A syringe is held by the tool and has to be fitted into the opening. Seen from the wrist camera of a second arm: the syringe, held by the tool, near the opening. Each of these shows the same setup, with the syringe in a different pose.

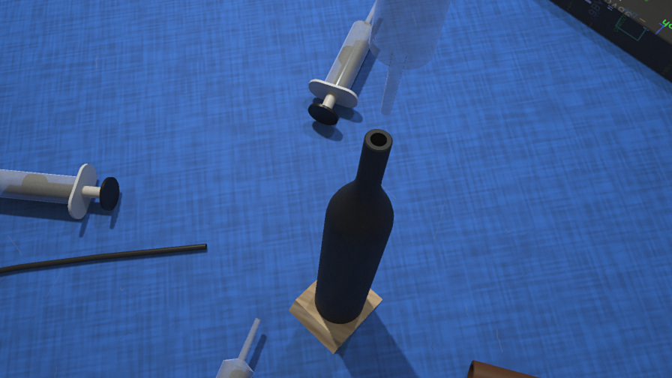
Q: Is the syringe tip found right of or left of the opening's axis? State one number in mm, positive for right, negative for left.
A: 0.0
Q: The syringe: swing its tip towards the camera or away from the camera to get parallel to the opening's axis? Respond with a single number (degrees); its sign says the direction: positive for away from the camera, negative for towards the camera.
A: 0.0
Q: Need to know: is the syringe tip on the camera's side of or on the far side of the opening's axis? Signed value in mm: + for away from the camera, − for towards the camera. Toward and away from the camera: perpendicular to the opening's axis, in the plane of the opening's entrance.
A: 0.0
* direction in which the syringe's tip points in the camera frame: [-0.08, 0.52, 0.85]
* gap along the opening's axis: 12.5 mm

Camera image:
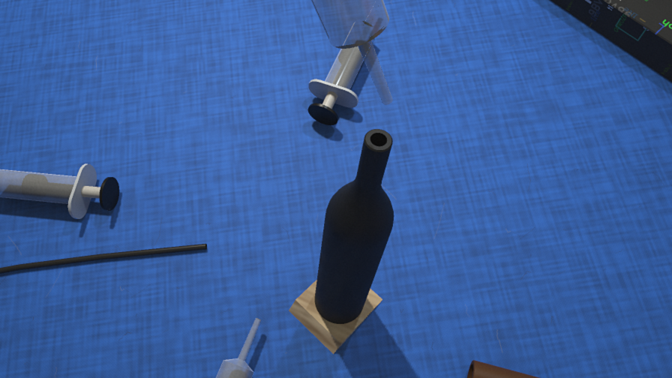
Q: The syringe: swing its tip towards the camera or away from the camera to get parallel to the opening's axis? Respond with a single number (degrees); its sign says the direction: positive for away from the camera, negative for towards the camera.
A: +5.6
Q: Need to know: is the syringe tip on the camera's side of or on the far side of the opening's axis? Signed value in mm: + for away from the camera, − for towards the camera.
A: +3.3
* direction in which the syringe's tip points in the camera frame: [0.37, 0.64, 0.68]
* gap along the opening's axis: 12.6 mm

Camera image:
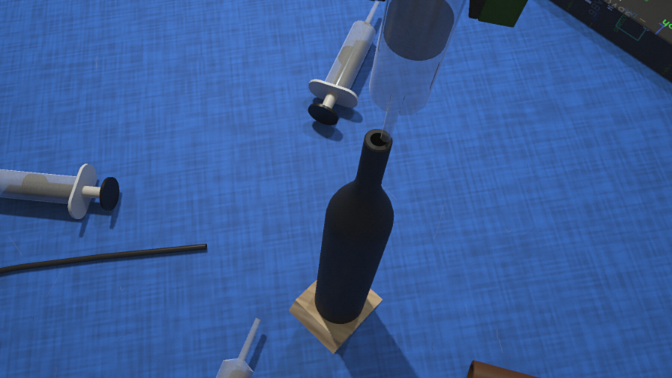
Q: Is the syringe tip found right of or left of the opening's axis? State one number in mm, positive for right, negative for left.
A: +1.8
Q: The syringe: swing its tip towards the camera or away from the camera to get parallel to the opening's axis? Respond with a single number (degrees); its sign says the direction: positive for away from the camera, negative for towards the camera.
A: -6.3
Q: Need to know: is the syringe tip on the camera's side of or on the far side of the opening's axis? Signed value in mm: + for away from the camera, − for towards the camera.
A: +1.0
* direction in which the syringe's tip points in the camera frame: [-0.06, 0.42, 0.90]
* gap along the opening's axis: 0.3 mm
